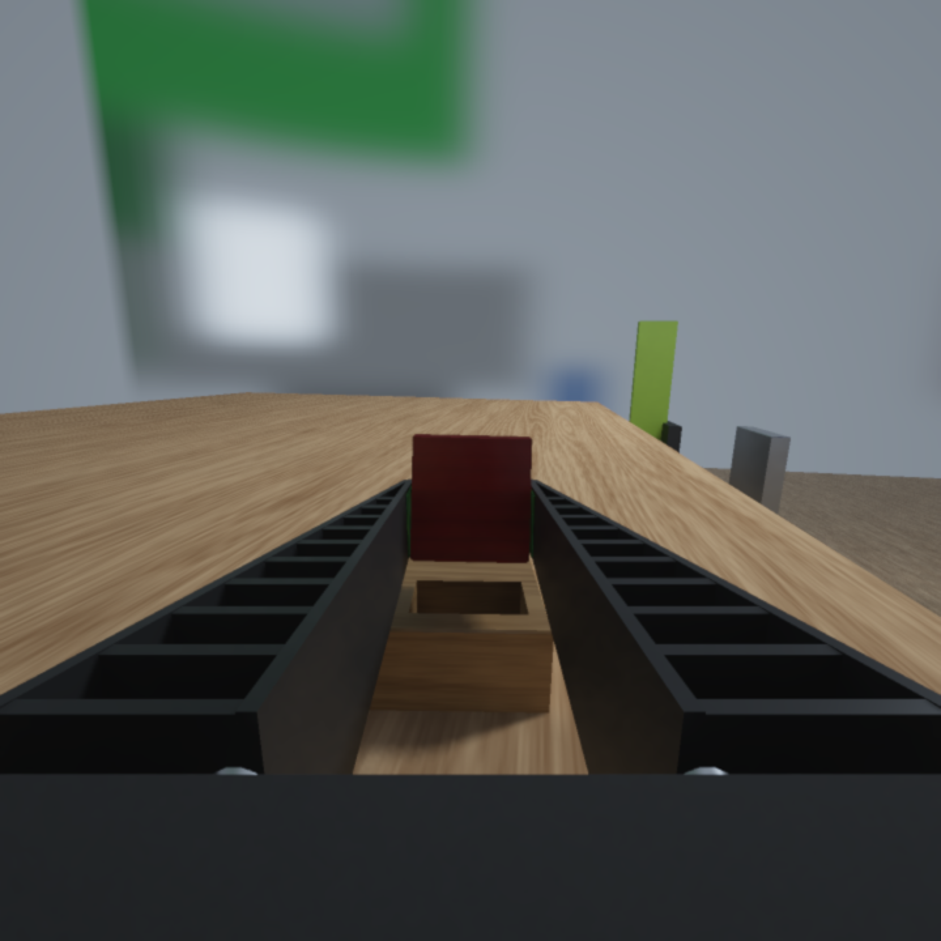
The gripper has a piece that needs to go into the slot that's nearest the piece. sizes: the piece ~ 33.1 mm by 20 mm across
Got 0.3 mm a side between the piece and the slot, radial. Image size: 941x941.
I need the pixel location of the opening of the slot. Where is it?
(468, 596)
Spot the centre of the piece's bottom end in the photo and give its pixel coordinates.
(469, 555)
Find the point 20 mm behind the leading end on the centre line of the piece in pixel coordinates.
(471, 488)
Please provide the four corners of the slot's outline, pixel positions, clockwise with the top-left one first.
(416, 580), (521, 581), (529, 615), (408, 613)
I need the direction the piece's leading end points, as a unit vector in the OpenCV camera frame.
[-0.02, 1.00, 0.03]
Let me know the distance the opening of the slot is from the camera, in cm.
14.7 cm
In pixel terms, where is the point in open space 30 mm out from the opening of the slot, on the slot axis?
(470, 500)
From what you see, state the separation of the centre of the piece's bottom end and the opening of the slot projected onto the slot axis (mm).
12.4 mm
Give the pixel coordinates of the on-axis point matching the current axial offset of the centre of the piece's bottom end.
(469, 557)
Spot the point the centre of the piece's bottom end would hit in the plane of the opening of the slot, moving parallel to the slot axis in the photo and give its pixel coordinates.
(468, 593)
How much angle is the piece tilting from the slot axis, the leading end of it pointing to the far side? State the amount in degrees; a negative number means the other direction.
-11
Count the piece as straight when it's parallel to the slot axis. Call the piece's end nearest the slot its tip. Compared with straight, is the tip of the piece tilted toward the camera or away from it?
The tip is tilted 11° toward the camera.
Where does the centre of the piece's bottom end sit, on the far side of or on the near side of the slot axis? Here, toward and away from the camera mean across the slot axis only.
far side
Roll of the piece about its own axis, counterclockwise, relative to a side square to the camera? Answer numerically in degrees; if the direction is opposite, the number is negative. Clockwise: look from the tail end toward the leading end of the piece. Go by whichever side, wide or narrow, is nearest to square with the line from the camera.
0
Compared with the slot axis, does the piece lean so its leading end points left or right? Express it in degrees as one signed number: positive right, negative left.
0
